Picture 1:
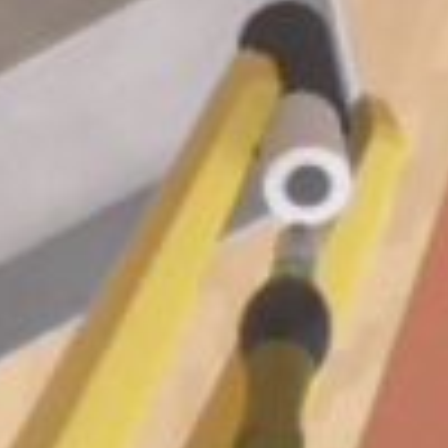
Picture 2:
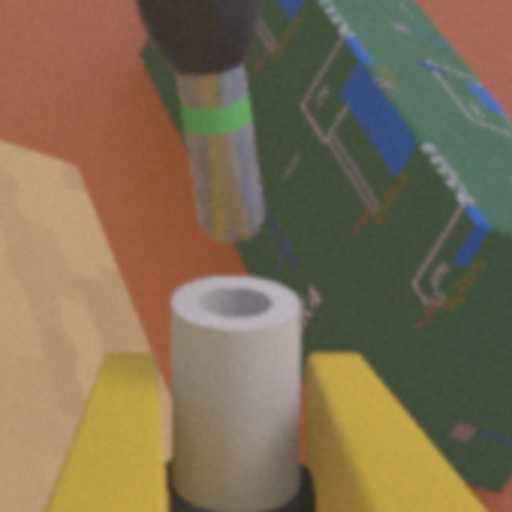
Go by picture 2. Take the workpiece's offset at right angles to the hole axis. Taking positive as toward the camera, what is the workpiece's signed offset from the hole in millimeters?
+3 mm
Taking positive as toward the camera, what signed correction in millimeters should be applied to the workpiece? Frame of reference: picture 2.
-3 mm
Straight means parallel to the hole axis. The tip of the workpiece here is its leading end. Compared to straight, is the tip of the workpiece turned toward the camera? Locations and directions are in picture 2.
No
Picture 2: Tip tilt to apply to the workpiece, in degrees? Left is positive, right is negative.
+8°
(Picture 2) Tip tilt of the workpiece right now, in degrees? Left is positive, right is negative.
-8°
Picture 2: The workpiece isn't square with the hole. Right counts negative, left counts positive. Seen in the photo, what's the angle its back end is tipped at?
8°
